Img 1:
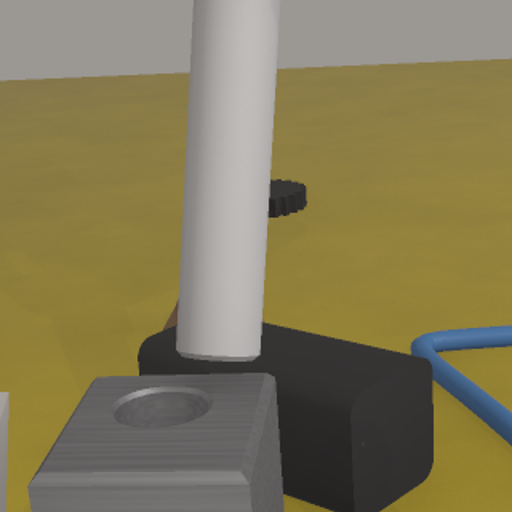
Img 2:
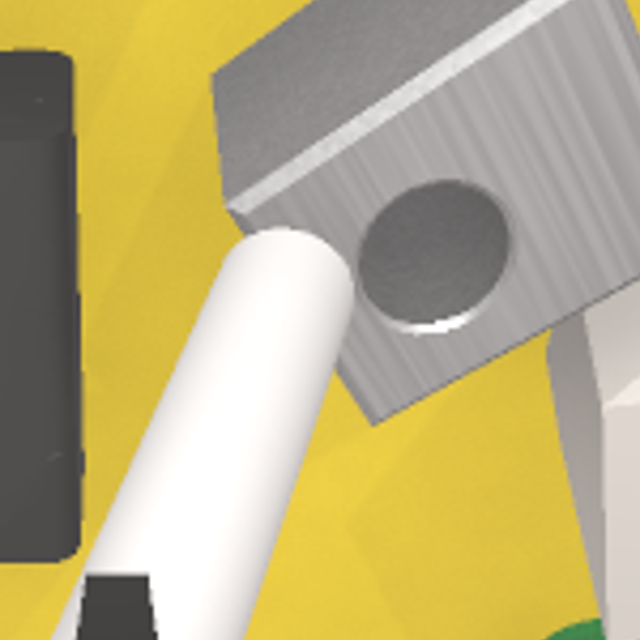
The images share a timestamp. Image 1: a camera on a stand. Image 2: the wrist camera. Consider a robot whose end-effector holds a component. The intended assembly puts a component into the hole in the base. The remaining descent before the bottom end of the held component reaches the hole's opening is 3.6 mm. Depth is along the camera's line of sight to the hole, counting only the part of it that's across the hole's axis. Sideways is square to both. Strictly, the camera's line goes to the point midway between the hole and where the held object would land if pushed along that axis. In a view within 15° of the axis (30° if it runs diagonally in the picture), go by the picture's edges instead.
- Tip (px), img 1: [217, 357]
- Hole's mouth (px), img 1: [161, 406]
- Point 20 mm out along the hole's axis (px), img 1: [150, 307]
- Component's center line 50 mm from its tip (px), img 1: [231, 105]
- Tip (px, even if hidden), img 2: [287, 288]
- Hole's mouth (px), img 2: [434, 260]
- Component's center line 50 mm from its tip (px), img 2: [180, 559]
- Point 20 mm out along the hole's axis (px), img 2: [462, 343]
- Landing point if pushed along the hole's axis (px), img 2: [284, 274]
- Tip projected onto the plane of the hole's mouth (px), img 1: [219, 373]
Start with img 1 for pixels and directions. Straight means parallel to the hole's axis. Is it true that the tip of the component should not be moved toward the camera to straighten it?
Yes
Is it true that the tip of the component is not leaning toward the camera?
No
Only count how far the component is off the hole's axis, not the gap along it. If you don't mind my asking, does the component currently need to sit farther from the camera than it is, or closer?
closer
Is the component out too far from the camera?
Yes
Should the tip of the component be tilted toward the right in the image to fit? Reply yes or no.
yes
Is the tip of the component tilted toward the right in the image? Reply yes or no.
no
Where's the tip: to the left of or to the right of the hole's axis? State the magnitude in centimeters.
Right, 1.20 cm
